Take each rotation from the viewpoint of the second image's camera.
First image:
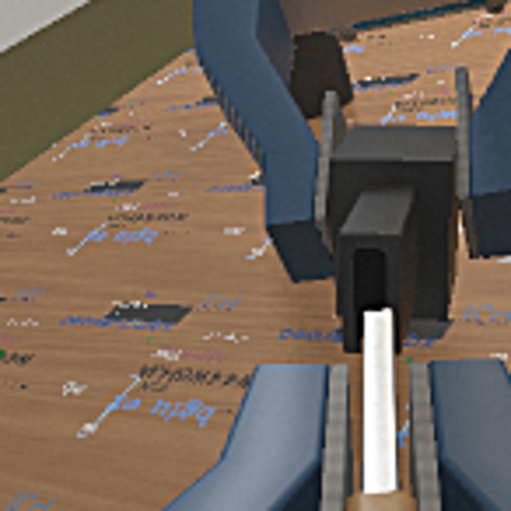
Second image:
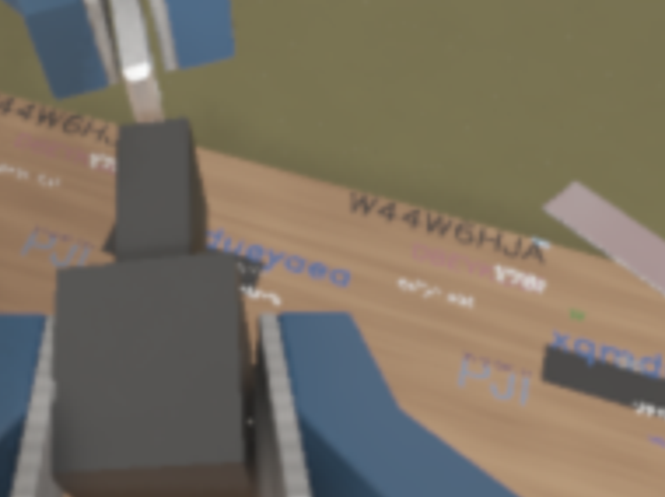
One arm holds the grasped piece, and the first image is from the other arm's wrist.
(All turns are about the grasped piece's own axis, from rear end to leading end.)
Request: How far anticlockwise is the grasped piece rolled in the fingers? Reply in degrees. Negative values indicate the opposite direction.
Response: 10

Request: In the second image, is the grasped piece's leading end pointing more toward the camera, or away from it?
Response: away

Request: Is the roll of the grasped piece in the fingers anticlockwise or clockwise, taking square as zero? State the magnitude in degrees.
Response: anticlockwise, 10°
